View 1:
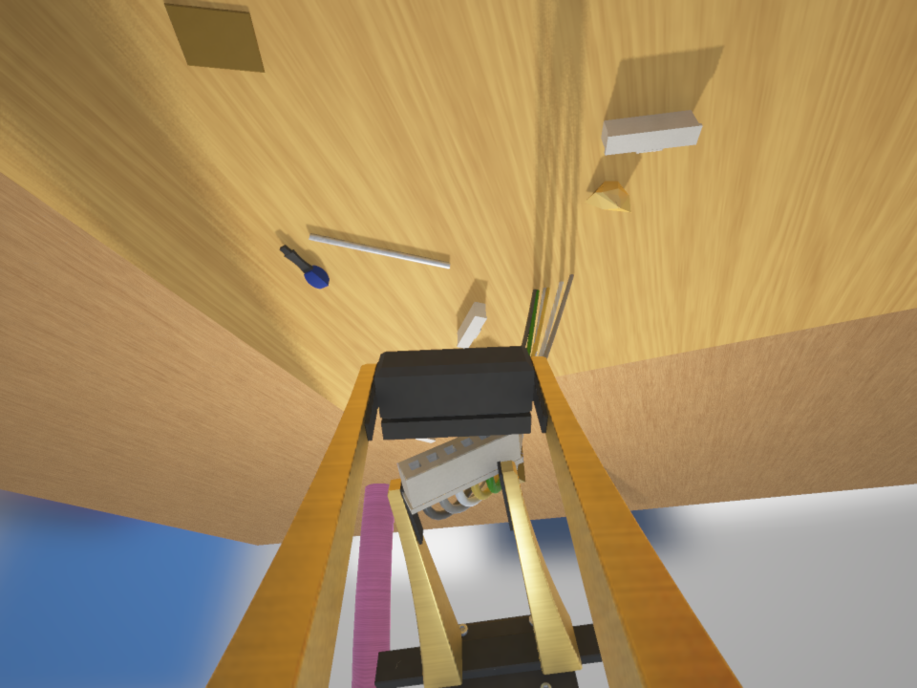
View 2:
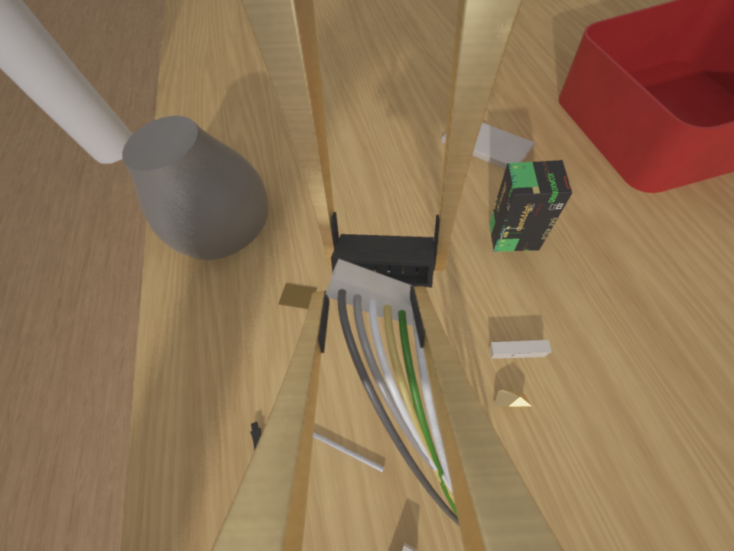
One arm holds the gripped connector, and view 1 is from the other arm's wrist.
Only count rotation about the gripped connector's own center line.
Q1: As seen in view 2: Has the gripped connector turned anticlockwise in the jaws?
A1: No

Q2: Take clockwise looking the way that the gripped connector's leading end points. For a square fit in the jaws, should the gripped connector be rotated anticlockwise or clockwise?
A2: Anticlockwise

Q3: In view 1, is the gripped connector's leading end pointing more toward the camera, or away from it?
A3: Toward

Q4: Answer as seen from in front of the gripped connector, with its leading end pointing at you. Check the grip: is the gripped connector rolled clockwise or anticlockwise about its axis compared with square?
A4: Anticlockwise
